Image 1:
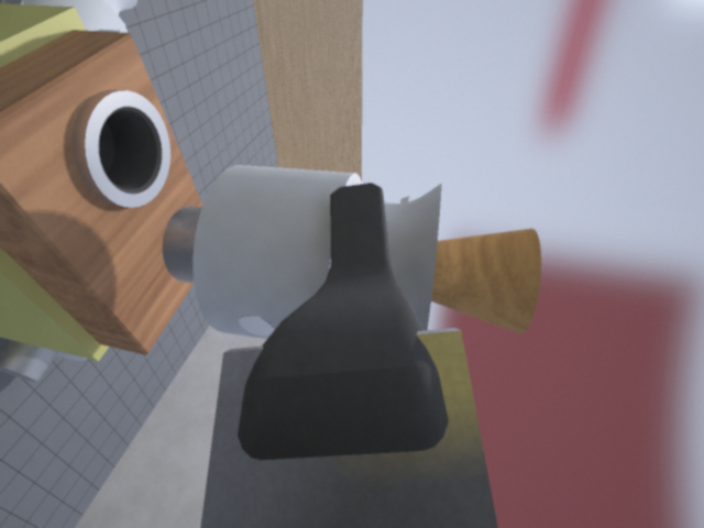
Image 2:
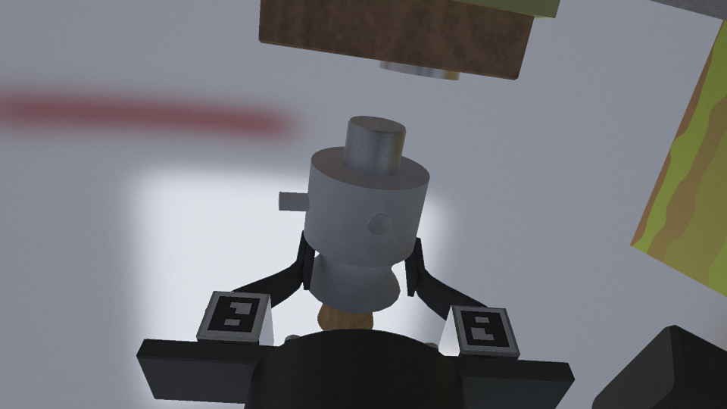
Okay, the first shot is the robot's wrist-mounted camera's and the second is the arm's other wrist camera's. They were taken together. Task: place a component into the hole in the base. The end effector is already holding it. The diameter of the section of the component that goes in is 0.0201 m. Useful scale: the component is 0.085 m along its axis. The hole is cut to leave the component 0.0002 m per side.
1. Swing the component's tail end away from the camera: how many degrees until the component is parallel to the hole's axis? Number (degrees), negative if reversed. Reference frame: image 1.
-2

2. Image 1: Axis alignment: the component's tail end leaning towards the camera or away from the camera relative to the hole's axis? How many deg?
2 degrees away

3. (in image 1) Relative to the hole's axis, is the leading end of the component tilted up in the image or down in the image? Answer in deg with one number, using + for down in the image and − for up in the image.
+3

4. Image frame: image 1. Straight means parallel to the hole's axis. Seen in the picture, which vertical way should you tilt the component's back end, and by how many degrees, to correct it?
Down, 3°

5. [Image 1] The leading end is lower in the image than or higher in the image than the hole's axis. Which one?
Lower

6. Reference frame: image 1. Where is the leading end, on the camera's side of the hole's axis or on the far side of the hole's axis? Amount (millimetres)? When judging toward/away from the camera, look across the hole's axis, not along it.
1.3 mm to the far side
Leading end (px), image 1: (185, 243)
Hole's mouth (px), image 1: (133, 151)
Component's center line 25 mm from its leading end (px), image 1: (275, 253)
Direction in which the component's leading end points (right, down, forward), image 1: [-0.98, -0.11, 0.17]
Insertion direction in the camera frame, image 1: [-0.97, -0.16, 0.20]
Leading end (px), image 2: (377, 123)
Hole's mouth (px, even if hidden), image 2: (418, 73)
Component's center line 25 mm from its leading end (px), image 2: (366, 190)
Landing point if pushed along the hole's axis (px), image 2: (386, 71)
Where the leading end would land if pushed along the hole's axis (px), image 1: (129, 234)

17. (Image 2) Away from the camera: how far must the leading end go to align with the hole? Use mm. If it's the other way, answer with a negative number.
+18.9

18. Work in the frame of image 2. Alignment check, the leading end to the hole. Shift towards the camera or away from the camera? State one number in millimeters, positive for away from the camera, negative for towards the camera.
+18.9

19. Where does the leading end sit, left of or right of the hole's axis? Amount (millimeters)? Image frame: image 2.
11.2 mm left

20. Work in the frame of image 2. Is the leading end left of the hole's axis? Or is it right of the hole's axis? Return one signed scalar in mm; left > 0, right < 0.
+11.2
